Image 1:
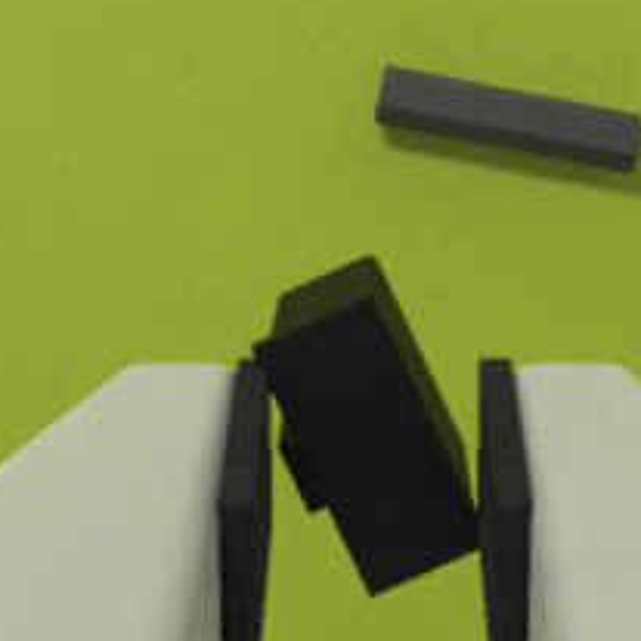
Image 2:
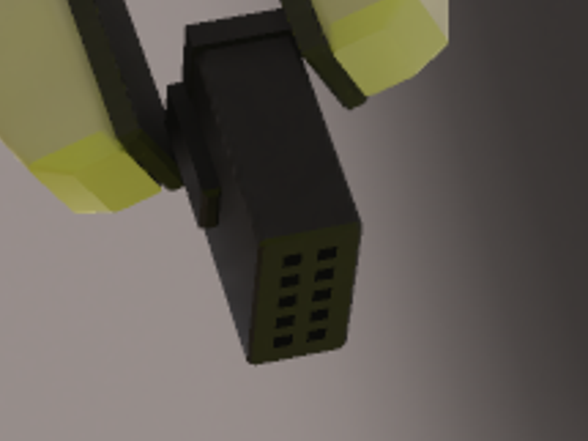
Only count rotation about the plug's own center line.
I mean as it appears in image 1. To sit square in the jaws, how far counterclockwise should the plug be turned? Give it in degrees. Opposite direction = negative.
-25
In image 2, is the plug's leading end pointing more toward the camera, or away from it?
Toward
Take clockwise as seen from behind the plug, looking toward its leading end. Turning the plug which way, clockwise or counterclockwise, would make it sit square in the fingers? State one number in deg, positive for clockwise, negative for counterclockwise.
25
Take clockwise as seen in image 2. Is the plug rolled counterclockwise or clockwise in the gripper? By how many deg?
25° clockwise
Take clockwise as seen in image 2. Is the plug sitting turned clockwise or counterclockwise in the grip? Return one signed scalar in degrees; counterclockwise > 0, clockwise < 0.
-25
